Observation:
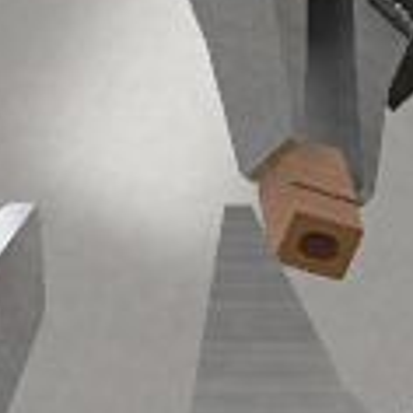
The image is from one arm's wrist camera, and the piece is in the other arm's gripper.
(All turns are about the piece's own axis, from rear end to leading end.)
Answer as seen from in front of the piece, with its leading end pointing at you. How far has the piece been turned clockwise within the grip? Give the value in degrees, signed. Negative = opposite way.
-23
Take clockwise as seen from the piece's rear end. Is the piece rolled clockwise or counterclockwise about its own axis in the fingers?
Clockwise
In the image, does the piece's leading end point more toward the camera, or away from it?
Toward
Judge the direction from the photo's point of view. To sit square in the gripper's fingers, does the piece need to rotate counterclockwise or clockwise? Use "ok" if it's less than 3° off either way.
Clockwise
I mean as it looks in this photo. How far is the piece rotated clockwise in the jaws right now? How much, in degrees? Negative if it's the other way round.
-23
